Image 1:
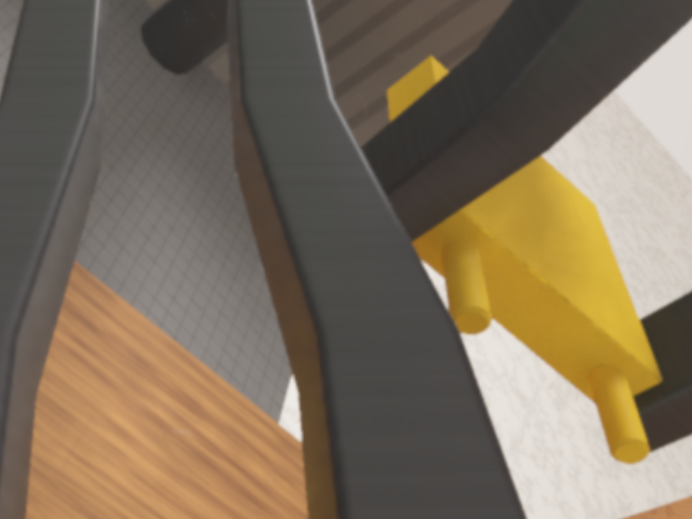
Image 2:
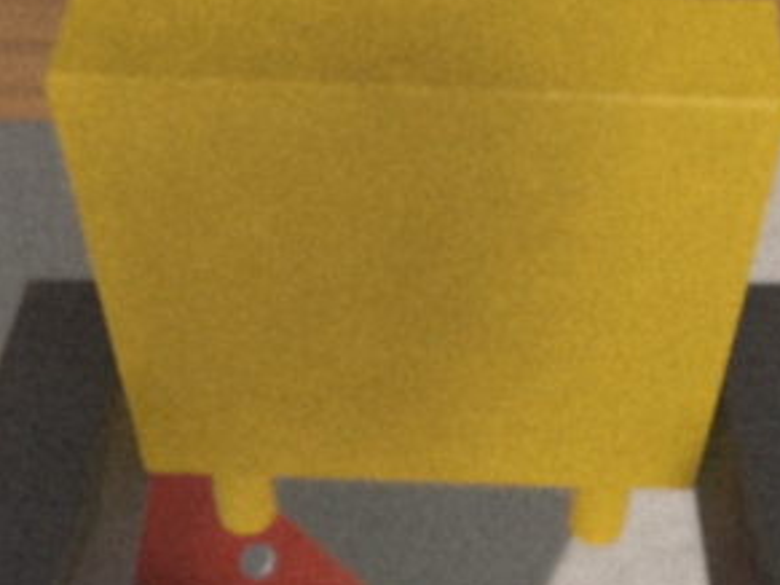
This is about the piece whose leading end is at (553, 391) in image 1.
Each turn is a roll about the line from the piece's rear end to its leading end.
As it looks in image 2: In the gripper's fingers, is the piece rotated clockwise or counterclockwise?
Clockwise
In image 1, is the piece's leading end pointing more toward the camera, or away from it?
Toward
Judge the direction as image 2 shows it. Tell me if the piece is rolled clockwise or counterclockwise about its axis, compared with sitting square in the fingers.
Clockwise
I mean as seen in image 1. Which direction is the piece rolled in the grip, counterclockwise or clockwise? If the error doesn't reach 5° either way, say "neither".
neither
